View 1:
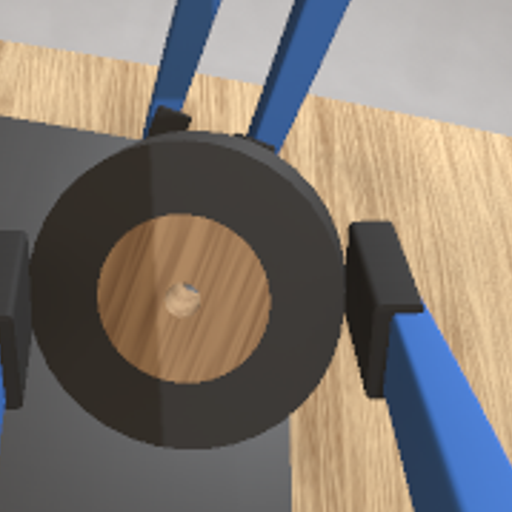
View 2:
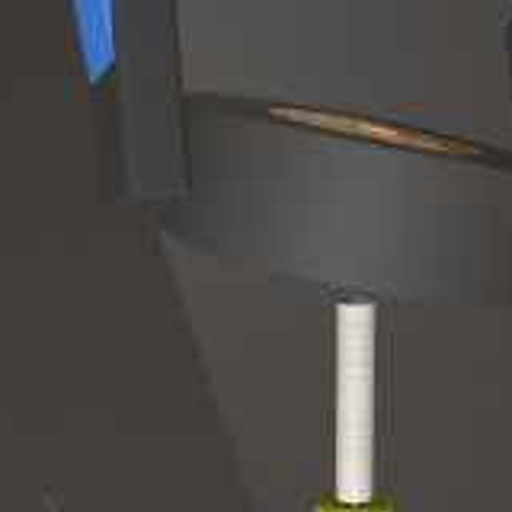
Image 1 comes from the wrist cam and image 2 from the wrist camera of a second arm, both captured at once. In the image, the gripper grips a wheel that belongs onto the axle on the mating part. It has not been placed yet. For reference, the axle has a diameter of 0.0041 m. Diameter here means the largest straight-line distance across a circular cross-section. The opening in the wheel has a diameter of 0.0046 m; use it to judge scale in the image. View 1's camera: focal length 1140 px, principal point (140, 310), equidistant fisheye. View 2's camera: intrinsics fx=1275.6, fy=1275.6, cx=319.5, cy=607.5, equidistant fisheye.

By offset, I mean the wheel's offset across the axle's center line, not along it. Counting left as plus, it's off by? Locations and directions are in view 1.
-1.2 mm
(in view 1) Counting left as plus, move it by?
1.2 mm
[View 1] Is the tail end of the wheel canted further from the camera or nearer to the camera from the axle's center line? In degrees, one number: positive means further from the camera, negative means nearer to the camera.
-6
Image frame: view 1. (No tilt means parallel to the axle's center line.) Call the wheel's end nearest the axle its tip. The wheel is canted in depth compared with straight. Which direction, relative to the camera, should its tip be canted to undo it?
Toward the camera
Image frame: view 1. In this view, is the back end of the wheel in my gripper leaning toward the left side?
Yes
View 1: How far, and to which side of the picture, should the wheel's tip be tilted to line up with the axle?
9° to the left
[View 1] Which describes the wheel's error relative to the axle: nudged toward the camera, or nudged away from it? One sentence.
It's nudged toward the camera.
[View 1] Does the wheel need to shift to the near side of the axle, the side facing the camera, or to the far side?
far
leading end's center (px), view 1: (197, 276)
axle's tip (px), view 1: (187, 272)
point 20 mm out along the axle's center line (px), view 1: (193, 319)
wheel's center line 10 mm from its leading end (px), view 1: (186, 293)
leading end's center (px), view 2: (350, 256)
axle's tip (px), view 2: (356, 301)
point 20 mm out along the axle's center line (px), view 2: (357, 114)
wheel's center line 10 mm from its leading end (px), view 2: (369, 163)
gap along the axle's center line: 5.1 mm
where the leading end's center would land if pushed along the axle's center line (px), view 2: (349, 304)
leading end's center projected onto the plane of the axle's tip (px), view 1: (195, 265)
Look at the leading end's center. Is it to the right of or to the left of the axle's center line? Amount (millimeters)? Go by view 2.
left, 0.7 mm
